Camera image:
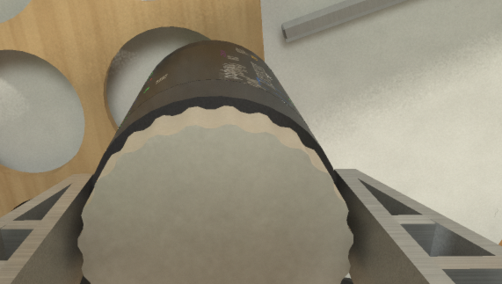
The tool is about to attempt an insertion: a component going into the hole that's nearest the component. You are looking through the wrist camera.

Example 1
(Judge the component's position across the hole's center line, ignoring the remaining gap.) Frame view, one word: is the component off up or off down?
down
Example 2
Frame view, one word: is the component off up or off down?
down
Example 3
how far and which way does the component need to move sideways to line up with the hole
16.4 mm left
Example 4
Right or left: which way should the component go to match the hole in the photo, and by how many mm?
Left, 16.4 mm
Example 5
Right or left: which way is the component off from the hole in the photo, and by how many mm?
Right, 16.4 mm
